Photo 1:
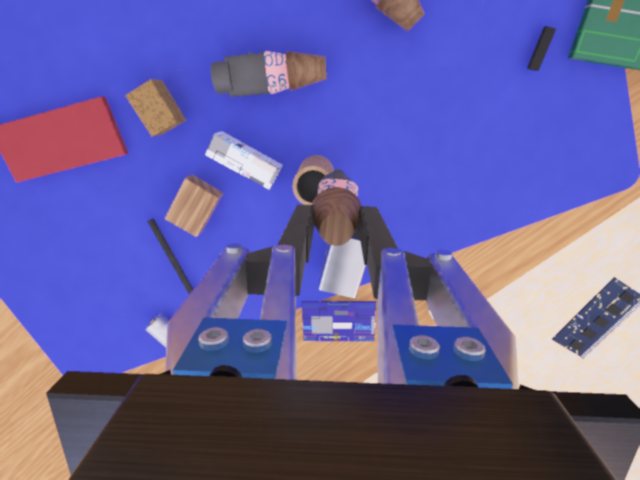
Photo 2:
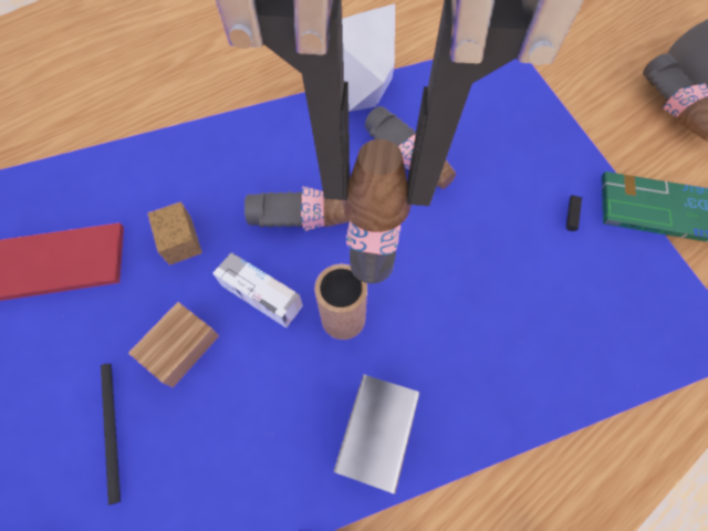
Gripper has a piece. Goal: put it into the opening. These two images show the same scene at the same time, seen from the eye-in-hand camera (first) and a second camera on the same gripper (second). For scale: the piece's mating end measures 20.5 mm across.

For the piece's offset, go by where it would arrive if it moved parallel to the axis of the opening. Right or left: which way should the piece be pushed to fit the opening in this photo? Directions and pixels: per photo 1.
It should be pushed to the left.
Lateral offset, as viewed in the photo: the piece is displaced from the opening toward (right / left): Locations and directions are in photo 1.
Right
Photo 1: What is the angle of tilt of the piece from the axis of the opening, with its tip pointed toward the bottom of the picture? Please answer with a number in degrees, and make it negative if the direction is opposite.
0
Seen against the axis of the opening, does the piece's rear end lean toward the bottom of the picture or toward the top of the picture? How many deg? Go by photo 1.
0°
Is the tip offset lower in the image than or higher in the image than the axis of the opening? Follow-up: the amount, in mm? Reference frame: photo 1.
higher, 3.8 mm
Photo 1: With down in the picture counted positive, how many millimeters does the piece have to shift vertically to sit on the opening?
3.8 mm
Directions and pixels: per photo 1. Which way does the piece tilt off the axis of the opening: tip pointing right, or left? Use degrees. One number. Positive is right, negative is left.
0
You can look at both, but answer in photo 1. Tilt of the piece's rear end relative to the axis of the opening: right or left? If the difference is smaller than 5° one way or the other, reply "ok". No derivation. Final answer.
ok
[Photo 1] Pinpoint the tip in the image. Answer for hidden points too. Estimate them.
[336, 188]
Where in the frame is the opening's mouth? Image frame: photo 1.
[313, 186]
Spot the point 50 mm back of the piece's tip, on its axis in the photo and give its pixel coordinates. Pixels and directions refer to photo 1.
[336, 212]
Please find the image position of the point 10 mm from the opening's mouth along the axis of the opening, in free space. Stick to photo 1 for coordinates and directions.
[312, 190]
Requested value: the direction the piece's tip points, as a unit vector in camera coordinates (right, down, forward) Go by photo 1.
[0.04, -0.36, 0.93]
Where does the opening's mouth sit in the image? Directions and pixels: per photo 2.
[341, 287]
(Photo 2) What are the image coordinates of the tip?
[371, 264]
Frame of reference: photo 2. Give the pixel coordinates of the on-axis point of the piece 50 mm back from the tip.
[376, 203]
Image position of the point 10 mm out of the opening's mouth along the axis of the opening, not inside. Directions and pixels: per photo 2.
[340, 279]
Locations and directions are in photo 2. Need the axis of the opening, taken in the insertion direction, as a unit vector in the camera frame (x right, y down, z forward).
[0.01, 0.43, 0.90]
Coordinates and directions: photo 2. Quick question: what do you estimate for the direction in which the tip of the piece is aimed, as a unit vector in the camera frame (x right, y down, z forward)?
[0.01, 0.43, 0.90]
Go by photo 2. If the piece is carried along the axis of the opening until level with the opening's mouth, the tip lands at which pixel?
[370, 282]
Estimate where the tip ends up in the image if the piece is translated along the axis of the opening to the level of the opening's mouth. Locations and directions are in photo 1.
[336, 181]
